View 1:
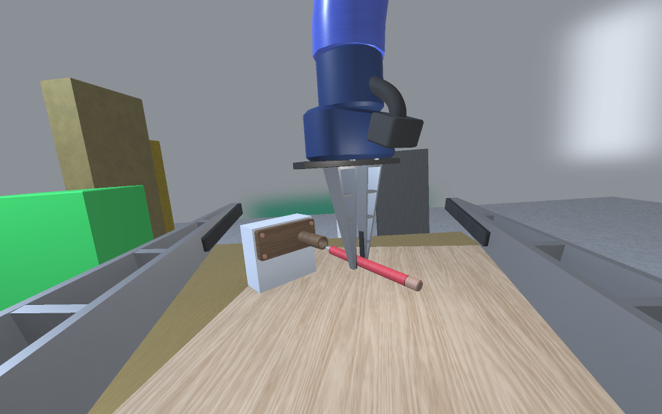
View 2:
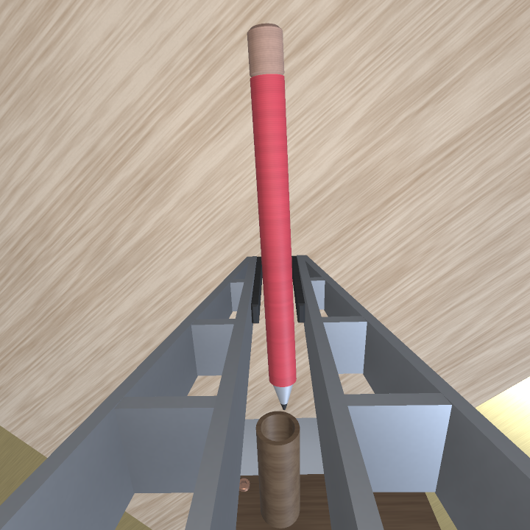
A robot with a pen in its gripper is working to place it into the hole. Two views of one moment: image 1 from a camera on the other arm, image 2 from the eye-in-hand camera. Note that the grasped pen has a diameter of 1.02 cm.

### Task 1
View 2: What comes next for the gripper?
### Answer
Tilt the pen's rear end 5° to the near side, pivoting on its leading end. Shift the pen 3 mm left and 3 mm to the near side. Then slide it straight in.
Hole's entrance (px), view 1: (323, 242)
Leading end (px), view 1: (324, 246)
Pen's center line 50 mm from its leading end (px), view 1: (354, 259)
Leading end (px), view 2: (284, 409)
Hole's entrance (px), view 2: (277, 427)
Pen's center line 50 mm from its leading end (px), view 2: (277, 286)
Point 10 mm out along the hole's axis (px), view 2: (277, 406)
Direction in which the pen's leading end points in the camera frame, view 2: [0.06, 0.96, 0.28]
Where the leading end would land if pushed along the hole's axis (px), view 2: (284, 420)
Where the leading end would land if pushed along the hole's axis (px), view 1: (321, 245)
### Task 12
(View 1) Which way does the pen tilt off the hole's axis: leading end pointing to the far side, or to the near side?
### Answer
Near side
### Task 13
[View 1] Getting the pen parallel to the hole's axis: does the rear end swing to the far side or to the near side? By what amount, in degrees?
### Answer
Near side, 4°
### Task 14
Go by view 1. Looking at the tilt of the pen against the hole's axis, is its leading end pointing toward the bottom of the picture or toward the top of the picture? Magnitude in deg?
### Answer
Up, 4°
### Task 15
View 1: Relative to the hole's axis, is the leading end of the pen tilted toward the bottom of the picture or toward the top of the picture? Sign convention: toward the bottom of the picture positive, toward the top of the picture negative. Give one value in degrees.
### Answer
-4
